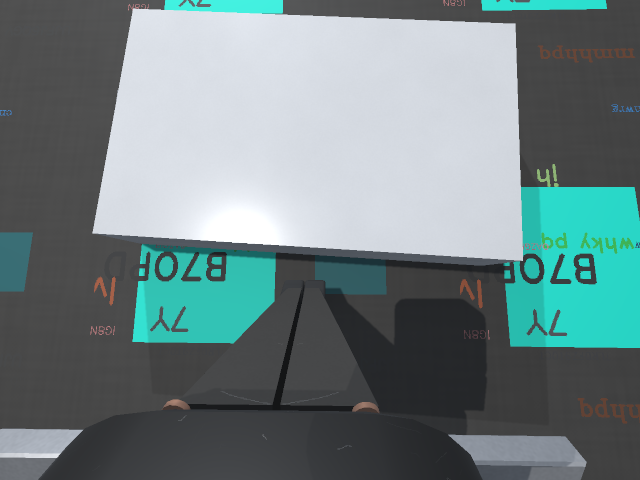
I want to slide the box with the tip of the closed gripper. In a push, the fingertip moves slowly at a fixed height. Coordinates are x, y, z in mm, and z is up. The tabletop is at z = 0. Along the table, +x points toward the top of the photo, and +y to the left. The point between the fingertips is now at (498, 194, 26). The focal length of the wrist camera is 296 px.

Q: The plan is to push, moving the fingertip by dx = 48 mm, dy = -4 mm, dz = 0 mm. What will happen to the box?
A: It slides along with almost no turn.

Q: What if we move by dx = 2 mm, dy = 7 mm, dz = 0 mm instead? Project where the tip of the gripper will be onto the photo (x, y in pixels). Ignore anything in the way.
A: (291, 288)

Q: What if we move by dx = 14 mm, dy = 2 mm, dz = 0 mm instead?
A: (300, 261)

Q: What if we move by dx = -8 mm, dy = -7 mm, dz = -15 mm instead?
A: (321, 307)
